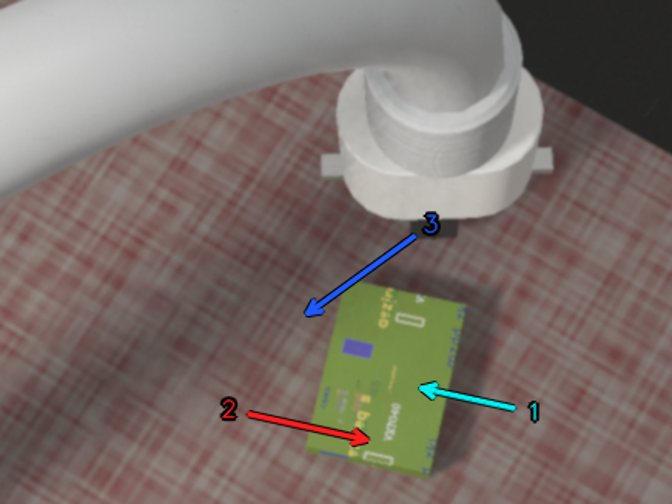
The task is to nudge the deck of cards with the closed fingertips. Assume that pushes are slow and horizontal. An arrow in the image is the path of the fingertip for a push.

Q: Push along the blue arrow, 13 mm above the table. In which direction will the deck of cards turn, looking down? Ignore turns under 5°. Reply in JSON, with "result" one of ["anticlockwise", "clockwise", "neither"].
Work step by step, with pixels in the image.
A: The push goes from (413, 236) to (307, 313).
In the image, it goes mostly left.
The center of mass is at (387, 378).
The push's line passes above the center of mass.
Pushing left, above the center of mass, turns it counterclockwise.
Answer: {"result": "anticlockwise"}
